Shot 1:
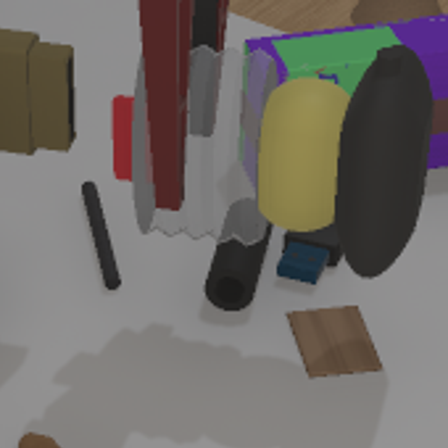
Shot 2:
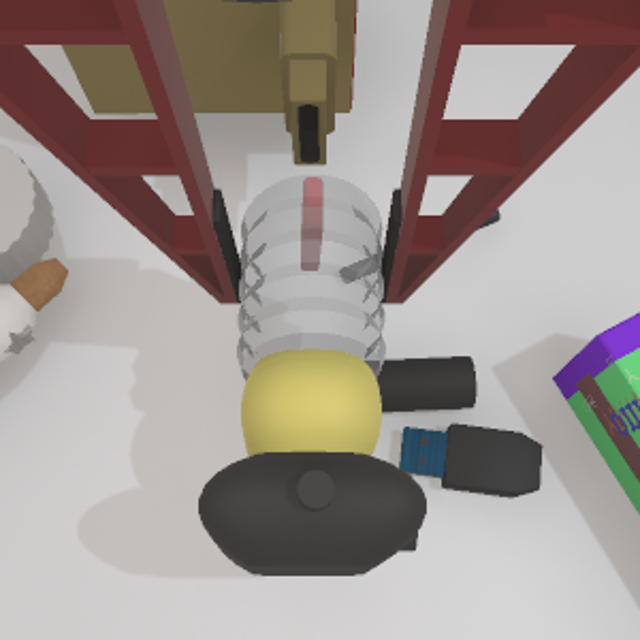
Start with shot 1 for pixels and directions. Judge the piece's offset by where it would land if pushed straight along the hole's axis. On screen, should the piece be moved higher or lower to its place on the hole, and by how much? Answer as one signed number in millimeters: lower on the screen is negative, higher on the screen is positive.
+7.8 mm

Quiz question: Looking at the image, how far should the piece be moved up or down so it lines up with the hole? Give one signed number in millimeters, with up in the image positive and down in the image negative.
+7.8 mm

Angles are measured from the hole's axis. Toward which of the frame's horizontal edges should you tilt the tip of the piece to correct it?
Toward the top edge

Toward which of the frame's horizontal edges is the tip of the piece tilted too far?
Toward the bottom edge

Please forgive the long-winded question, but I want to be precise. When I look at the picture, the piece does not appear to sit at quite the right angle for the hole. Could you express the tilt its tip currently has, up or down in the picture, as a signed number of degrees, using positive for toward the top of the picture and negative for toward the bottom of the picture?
-2°

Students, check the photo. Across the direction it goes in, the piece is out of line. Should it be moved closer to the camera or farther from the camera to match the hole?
Closer

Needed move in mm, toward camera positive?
5.2 mm

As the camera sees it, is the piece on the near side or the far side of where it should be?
the far side
